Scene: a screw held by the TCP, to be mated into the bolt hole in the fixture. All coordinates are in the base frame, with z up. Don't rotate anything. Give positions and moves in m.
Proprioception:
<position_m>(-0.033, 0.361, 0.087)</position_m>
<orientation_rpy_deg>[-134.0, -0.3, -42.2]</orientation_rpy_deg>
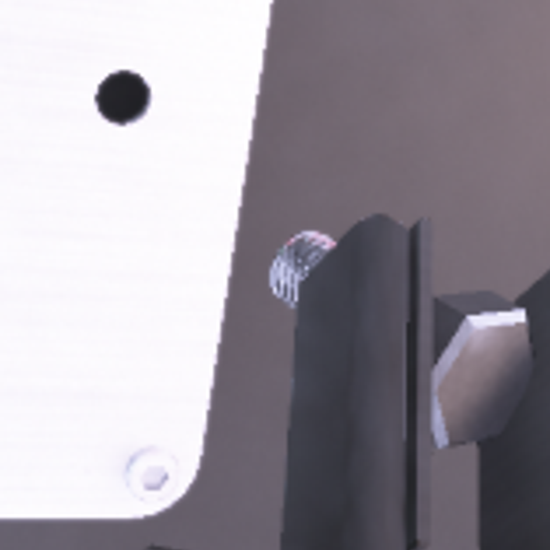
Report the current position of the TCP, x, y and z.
(-0.033, 0.361, 0.087)
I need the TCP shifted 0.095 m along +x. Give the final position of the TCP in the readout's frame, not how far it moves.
(0.062, 0.361, 0.087)
